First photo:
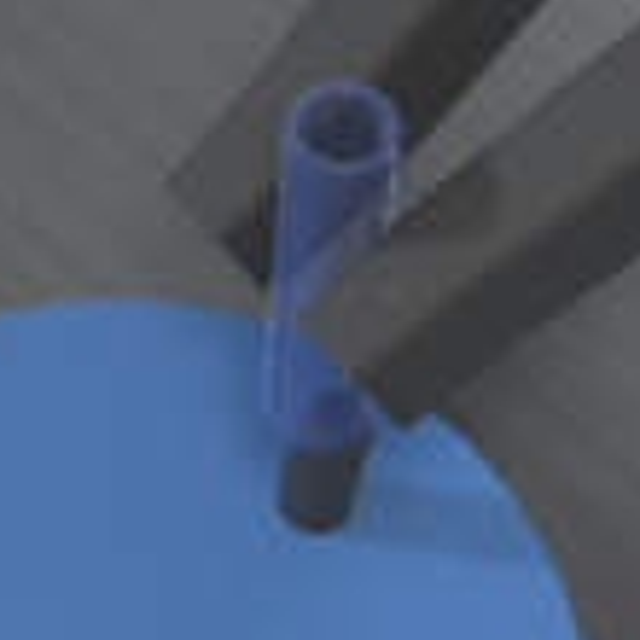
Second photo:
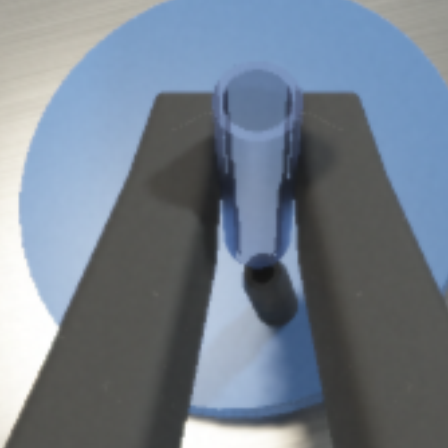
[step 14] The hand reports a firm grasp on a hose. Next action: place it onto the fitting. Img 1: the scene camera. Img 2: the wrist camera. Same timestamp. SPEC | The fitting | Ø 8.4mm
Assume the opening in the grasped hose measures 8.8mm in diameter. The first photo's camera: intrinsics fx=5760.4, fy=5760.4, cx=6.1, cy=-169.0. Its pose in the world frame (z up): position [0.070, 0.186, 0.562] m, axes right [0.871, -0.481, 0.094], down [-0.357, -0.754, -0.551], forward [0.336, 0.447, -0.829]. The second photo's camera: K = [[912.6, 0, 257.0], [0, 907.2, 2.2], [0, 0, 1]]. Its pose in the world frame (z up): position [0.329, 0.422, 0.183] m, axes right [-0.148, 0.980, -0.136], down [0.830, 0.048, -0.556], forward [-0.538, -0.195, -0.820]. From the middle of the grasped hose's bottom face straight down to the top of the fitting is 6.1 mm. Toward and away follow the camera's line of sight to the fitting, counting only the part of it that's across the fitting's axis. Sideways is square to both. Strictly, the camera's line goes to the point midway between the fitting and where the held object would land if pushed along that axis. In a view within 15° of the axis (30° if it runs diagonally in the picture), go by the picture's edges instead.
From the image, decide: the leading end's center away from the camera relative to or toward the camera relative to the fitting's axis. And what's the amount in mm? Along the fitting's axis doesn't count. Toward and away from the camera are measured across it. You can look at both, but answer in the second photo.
4.0 mm away

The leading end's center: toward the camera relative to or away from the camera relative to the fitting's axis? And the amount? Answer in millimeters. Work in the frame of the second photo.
4.0 mm away

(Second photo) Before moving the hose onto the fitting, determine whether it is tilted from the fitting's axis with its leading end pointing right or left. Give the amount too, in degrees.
7° left

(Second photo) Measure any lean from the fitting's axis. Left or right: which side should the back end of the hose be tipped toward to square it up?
Left
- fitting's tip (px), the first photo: (340, 413)
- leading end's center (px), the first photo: (316, 406)
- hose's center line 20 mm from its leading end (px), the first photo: (327, 295)
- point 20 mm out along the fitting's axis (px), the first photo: (368, 321)
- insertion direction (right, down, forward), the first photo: [-0.09, 0.55, 0.83]
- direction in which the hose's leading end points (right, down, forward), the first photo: [-0.01, 0.64, 0.77]
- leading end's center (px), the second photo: (257, 235)
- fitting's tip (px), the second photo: (262, 271)
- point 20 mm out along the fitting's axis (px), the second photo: (245, 231)
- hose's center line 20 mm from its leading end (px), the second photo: (257, 188)
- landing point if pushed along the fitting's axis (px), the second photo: (262, 247)
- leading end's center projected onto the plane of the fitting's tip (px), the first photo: (308, 433)
